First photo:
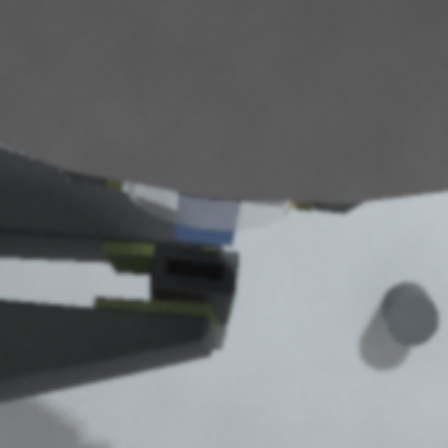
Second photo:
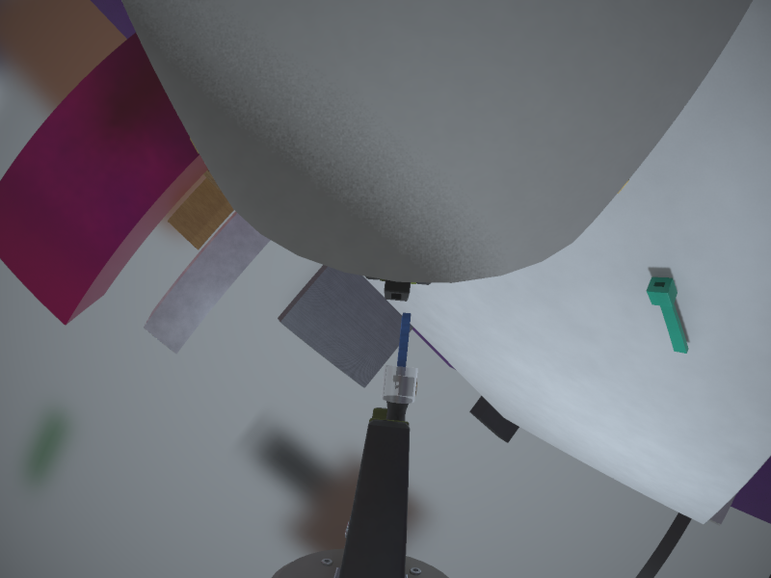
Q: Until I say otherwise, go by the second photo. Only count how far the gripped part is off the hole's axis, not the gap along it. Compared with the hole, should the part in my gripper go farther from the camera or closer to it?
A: It should go closer to the camera.
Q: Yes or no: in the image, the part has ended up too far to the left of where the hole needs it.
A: No
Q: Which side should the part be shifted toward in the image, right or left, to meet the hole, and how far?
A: Left, 4.1 mm
